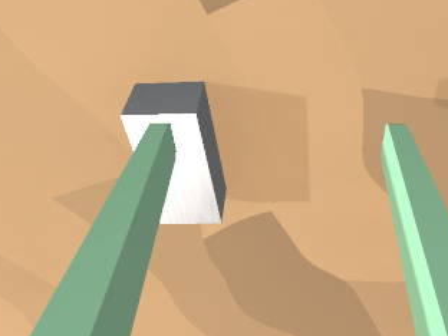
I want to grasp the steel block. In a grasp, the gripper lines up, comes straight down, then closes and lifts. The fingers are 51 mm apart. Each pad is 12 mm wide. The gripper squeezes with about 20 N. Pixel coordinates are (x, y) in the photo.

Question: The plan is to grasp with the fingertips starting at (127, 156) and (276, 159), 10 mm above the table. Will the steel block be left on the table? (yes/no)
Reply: no
